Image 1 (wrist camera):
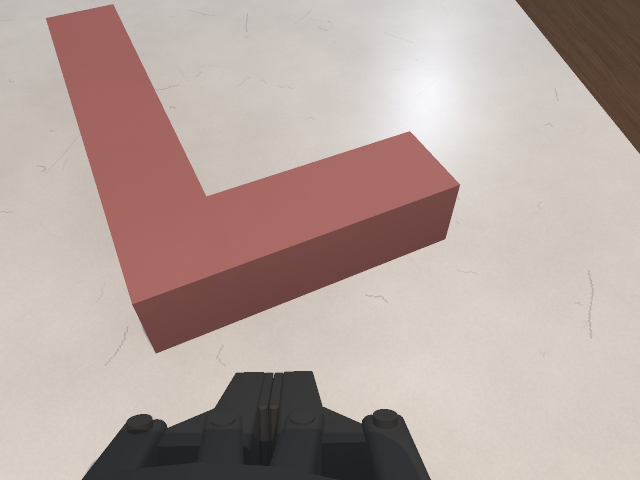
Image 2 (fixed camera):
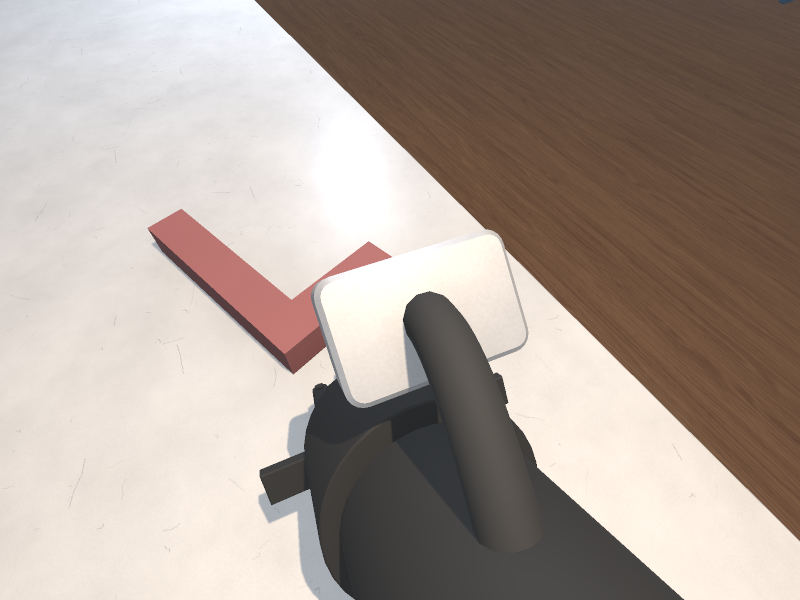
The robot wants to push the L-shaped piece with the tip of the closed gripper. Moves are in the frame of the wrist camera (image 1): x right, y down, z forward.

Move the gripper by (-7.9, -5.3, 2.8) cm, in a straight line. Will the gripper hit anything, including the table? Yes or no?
Yes

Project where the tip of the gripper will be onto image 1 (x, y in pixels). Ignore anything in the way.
(10, 202)

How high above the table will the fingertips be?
2.3 cm

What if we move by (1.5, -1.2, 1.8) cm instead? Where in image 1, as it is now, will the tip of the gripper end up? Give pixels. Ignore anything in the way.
(338, 349)

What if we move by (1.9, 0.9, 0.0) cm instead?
(356, 455)

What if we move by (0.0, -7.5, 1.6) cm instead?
(280, 117)

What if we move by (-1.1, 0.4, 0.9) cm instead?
(233, 422)

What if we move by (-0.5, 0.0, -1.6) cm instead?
(246, 443)
